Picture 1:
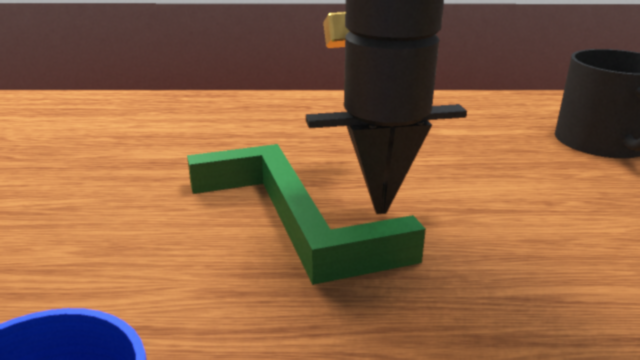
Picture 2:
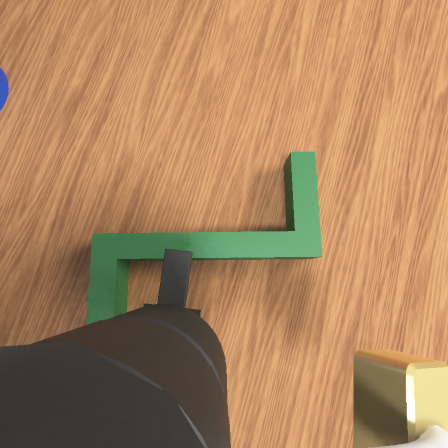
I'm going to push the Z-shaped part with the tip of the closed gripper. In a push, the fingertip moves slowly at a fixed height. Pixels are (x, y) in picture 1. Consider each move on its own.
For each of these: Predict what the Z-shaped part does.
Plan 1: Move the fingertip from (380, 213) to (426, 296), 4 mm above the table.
It slides, and turns clockwise by about 20° (seen from above).
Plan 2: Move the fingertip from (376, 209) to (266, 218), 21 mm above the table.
It slides, and turns clockwise by about 20° (seen from above).
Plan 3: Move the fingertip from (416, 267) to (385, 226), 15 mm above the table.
It slides, and turns counterclockwise by about 10° (seen from above).
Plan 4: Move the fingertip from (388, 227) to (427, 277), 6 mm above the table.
It slides, and turns clockwise by about 15° (seen from above).
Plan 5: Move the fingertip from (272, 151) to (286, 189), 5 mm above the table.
It slides along with almost no turn.
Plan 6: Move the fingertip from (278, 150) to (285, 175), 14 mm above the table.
It slides along with almost no turn.
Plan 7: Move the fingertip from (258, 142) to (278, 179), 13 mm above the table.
It slides along with almost no turn.
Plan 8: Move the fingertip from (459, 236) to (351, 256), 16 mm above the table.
It slides, and turns clockwise by about 20° (seen from above).
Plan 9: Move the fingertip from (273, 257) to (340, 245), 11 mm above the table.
It slides, and turns counterclockwise by about 20° (seen from above).
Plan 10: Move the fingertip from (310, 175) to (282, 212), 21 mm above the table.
It slides along with almost no turn.
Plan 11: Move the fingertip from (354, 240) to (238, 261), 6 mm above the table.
It slides, and turns clockwise by about 35° (seen from above).
